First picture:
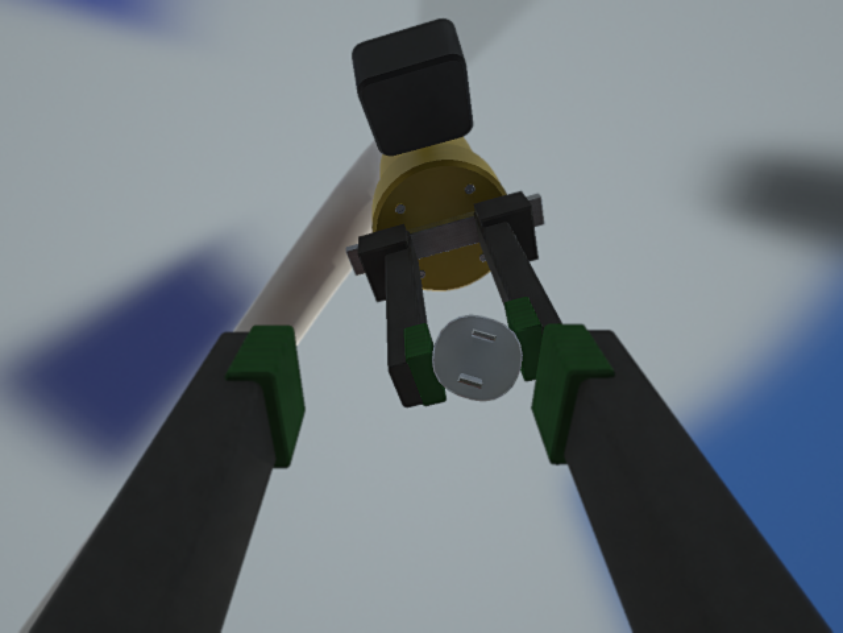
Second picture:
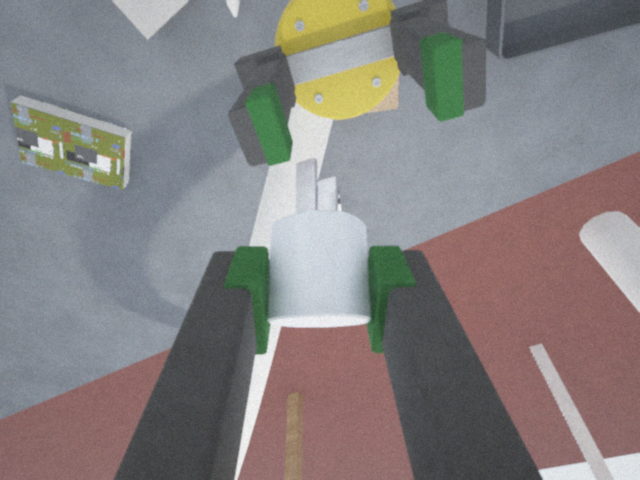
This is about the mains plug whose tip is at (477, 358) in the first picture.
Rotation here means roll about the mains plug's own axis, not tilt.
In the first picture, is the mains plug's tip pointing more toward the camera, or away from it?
toward

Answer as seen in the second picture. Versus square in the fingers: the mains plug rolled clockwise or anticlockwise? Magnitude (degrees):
31° anticlockwise

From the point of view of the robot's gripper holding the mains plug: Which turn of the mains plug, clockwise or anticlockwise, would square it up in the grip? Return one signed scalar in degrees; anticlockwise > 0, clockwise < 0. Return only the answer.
-31

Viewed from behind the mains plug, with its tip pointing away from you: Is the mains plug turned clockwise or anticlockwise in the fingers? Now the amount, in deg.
31° anticlockwise
